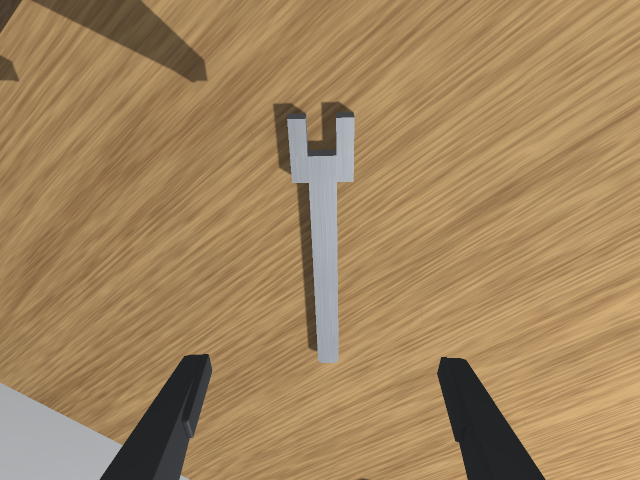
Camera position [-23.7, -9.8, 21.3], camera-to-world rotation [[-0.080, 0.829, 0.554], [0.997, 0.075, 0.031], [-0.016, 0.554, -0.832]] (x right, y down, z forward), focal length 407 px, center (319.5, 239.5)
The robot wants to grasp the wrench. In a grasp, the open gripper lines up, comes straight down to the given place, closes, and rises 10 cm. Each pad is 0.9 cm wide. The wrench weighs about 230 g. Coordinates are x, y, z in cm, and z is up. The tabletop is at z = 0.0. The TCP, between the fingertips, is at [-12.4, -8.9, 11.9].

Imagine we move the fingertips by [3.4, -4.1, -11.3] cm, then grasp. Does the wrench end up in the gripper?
No.

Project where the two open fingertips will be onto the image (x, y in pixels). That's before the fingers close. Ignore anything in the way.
[192, 248] and [319, 249]

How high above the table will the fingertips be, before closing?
0.6 cm
